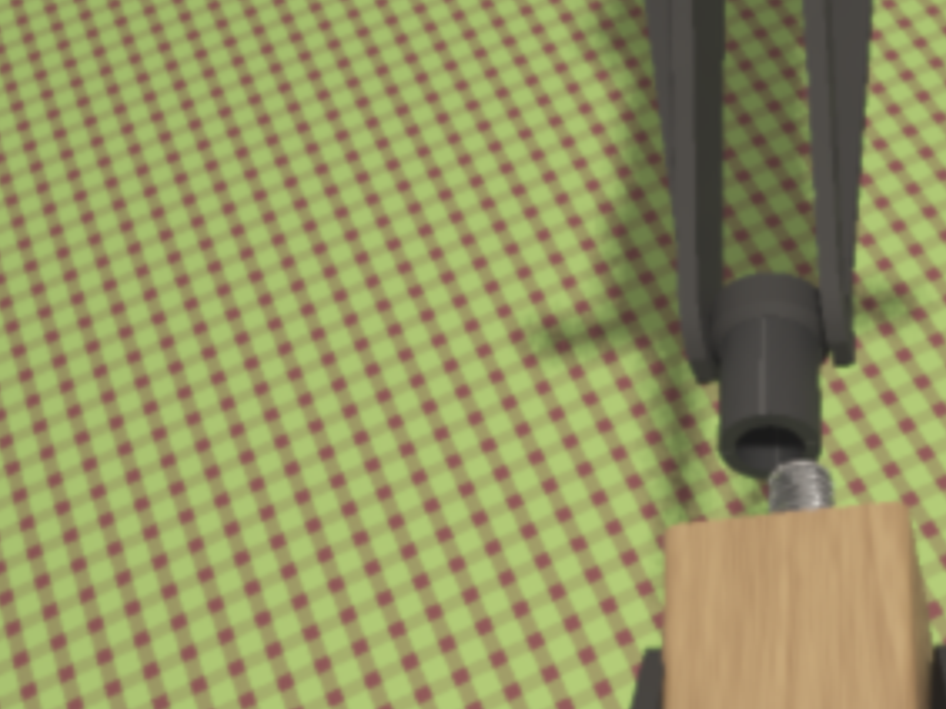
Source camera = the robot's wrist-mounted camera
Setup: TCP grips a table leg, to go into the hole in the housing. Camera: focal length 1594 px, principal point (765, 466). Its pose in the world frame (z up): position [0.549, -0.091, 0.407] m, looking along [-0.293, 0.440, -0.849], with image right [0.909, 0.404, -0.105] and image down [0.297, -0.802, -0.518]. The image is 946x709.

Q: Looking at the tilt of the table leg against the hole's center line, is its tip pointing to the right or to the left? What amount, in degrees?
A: 0 degrees

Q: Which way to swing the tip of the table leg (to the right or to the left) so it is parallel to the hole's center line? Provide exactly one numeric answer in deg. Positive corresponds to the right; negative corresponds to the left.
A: 0

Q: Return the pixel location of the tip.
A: (801, 479)

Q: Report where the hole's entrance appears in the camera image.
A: (770, 448)

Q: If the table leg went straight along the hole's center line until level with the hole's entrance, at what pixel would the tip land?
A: (801, 443)

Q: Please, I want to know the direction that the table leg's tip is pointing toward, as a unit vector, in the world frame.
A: [-0.41, 0.90, -0.13]

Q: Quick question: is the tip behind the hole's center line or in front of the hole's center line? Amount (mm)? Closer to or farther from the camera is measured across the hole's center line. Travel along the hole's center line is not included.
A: 0.9 mm in front

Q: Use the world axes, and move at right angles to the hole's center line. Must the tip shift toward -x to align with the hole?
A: Yes

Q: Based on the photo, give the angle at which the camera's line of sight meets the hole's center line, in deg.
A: 51

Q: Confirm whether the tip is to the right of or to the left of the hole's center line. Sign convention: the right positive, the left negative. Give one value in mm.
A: 3.8

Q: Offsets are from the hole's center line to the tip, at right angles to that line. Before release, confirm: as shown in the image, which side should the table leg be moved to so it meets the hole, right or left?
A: Left

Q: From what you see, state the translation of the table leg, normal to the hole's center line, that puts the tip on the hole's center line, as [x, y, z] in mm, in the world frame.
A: [-3.5, -1.7, -0.6]

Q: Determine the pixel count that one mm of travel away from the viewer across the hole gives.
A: 5.1

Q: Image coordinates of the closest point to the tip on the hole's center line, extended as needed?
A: (770, 484)

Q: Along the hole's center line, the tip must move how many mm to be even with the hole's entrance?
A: 5.7 mm

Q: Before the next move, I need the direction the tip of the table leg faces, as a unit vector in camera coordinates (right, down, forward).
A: [0.00, -0.78, 0.62]
